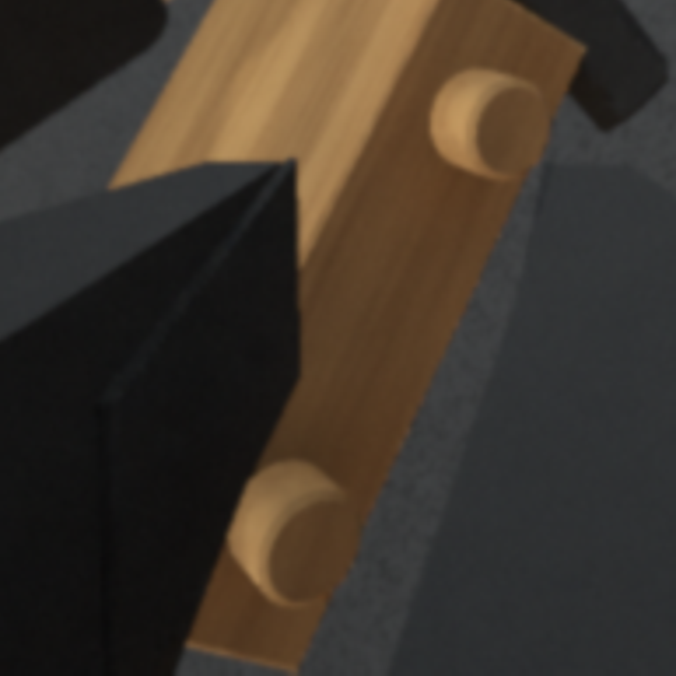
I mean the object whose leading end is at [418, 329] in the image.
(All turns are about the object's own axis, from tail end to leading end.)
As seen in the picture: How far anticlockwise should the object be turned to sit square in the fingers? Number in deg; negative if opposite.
-27
